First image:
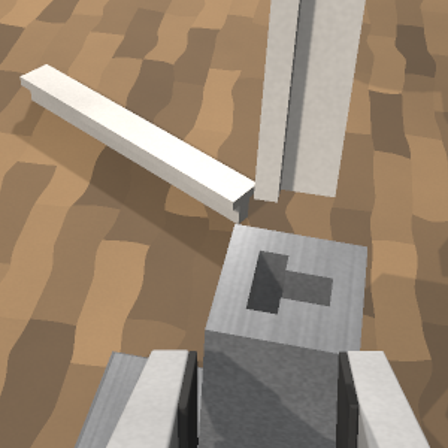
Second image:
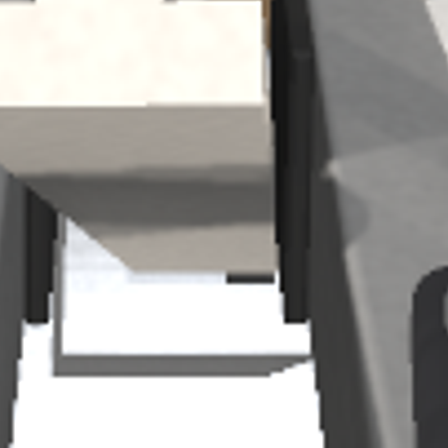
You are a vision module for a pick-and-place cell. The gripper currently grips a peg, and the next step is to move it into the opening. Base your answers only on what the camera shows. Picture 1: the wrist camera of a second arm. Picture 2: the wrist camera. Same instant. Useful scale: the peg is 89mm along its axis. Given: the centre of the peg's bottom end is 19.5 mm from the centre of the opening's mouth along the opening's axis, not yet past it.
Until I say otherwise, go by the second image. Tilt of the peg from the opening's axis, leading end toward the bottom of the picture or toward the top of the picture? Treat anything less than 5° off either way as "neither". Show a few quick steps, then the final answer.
Leading end at [207, 192]
50 mm back along its center line: [168, 98]
If it were straight, that would be at [293, 73]
The difference has a component of 26.2 px toward the bottom of the picture
At about 20.21 px/mm, that's 26.2 / 20.21 = 1.3 mm
Its top leans asin(1.3 / 50) = 1° that way, so its leading end points toward the top of the picture
Final answer: neither
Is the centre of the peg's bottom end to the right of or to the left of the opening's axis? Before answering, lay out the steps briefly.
Leading end at [207, 192], opening at [200, 202]
Gap along the axis ≈ 19.5 mm
Pushed straight in, it lands at [186, 221]
Its miss has a component of 14.0 px to the left
Scale that way ≈ 11.91 px/mm
Offset = 14.0 / 11.91 = 1.2 mm
Final answer: Left
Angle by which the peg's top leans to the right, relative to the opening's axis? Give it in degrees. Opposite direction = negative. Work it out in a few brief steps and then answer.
Leading end at [207, 192]
50 mm back along its center line: [168, 98]
If it were straight, that would be at [293, 73]
The difference has a component of 124.6 px to the left
At about 19.18 px/mm, that's 124.6 / 19.18 = 6.5 mm
Its top leans asin(6.5 / 50) = 7° that way, so its leading end points to the right
Final answer: -7
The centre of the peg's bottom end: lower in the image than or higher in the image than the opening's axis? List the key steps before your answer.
Leading end at [207, 192], opening at [200, 202]
Gap along the axis ≈ 19.5 mm
Pushed straight in, it lands at [186, 221]
Its miss has a component of 19.3 px toward the bottom of the picture
Scale that way ≈ 12.91 px/mm
Offset = 19.3 / 12.91 = 1.5 mm
Final answer: Lower
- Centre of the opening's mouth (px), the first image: [292, 285]
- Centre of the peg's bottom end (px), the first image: [297, 183]
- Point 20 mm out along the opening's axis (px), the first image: [307, 188]
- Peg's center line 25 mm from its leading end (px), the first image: [318, 13]
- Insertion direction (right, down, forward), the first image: [-0.10, 0.78, 0.61]
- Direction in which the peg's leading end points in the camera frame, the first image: [-0.09, 0.86, 0.50]
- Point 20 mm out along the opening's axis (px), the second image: [223, 170]
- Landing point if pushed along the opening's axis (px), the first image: [283, 278]
